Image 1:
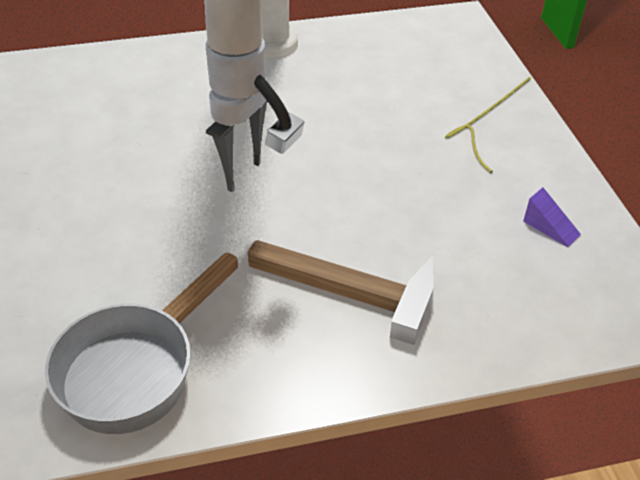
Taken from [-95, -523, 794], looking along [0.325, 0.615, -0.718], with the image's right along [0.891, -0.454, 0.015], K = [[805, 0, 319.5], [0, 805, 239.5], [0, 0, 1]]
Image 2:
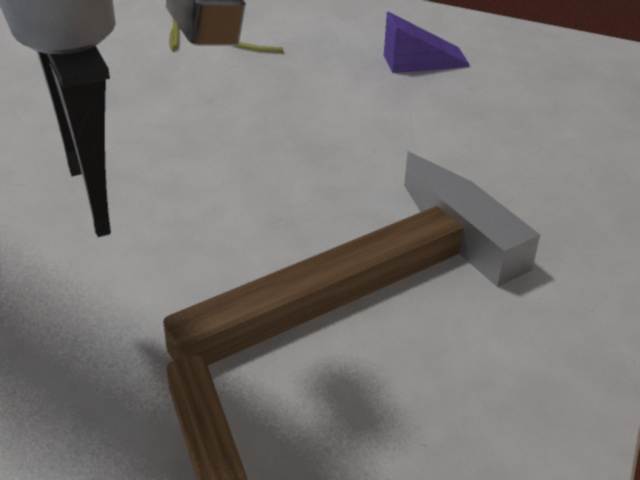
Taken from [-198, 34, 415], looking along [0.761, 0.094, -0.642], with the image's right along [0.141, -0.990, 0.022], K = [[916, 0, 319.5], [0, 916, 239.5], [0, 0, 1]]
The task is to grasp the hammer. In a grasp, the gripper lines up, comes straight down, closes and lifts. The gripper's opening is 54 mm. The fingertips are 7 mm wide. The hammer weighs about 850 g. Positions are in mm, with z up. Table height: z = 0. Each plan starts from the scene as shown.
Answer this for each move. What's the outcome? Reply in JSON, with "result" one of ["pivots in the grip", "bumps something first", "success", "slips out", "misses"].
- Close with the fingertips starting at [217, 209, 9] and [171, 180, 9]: {"result": "misses"}
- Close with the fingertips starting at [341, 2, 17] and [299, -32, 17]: {"result": "bumps something first"}
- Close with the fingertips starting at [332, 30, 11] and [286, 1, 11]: {"result": "success"}
